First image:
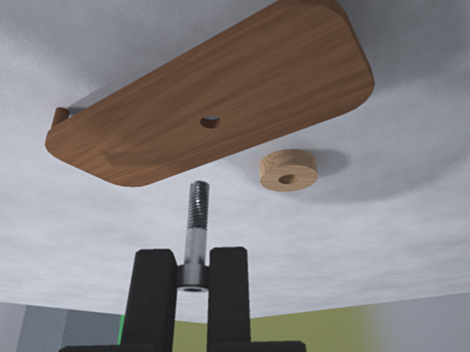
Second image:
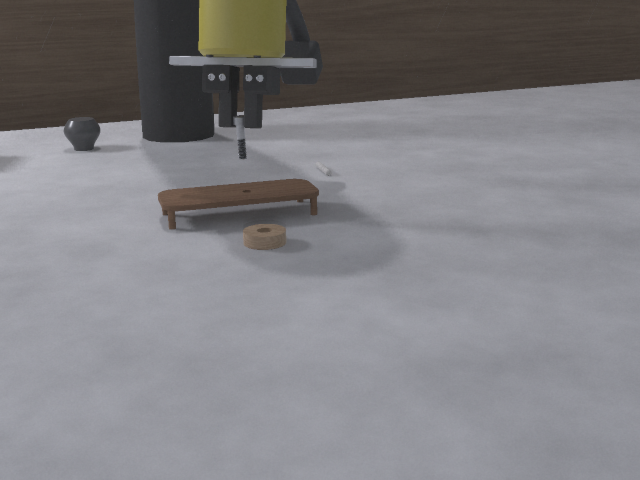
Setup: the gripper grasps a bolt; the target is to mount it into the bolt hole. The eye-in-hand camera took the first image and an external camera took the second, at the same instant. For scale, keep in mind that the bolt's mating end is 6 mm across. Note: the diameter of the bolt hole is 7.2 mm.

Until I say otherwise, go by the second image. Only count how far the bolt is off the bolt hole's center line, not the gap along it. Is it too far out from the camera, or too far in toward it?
Too far out from the camera, 2.3 mm.

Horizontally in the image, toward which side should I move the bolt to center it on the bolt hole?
The right.

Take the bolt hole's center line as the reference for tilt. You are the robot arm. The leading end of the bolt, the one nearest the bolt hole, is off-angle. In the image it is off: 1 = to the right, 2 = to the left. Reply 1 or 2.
1

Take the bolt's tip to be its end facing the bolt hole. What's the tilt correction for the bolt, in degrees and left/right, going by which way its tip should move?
2° left
